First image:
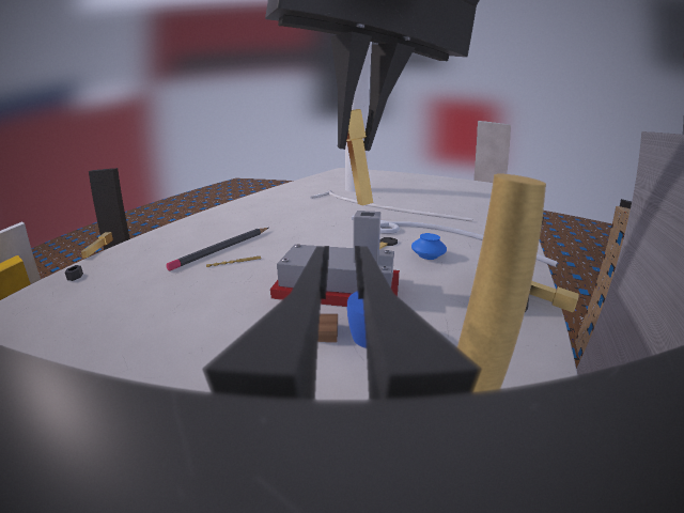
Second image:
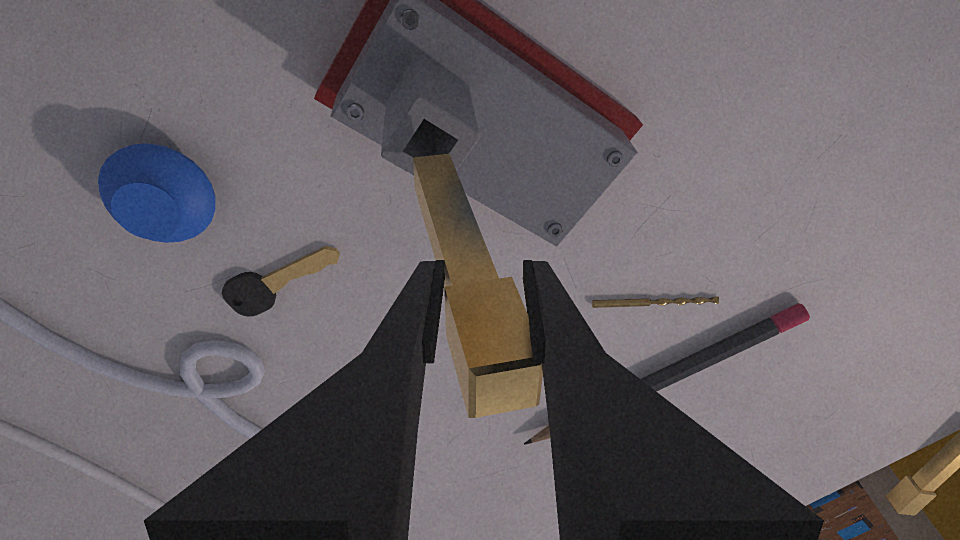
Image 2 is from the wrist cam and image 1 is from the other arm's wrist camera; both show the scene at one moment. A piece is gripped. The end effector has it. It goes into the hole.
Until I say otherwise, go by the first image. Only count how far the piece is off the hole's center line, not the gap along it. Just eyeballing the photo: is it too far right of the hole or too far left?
It's too far left.
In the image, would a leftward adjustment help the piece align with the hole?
No
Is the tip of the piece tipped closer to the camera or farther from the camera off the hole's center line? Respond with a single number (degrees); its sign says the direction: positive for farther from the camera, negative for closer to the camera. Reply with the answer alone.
-1
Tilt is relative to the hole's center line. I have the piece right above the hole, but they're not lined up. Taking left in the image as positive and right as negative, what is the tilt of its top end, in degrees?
10°
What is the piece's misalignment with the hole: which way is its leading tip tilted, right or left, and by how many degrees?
Right, 10 degrees
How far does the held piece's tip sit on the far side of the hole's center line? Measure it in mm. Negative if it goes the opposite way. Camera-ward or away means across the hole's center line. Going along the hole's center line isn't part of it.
+3
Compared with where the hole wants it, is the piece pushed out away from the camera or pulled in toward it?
Pushed out
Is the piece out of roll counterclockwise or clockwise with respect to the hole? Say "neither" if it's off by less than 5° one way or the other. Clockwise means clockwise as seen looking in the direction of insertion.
counterclockwise
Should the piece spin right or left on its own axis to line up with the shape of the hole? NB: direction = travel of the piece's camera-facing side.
left
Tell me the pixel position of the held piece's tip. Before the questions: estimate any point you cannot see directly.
(365, 203)
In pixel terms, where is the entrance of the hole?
(367, 214)
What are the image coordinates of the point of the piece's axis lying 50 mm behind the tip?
(354, 137)
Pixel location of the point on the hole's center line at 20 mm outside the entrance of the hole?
(368, 187)
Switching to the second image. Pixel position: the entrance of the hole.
(430, 145)
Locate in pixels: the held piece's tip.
(431, 171)
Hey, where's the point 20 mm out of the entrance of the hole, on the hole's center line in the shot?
(432, 181)
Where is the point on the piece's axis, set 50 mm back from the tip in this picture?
(479, 310)
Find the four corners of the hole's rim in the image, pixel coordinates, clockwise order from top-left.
(423, 118), (458, 139), (436, 171), (402, 151)
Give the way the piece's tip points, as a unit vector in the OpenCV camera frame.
[-0.24, -0.64, 0.73]
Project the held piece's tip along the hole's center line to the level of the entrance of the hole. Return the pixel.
(431, 159)
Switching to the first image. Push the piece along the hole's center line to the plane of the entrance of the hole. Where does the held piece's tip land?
(365, 212)
